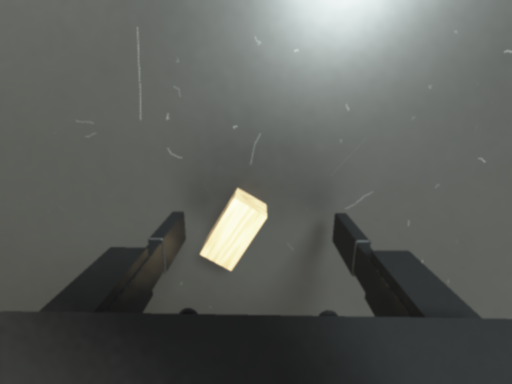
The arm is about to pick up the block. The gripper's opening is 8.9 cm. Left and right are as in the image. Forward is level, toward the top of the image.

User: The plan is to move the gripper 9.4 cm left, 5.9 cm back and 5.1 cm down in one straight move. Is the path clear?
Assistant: No.

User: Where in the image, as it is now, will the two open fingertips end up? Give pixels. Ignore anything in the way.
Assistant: (96, 265) and (200, 267)

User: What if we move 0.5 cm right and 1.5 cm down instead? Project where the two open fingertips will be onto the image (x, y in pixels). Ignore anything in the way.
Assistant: (198, 216) and (334, 217)
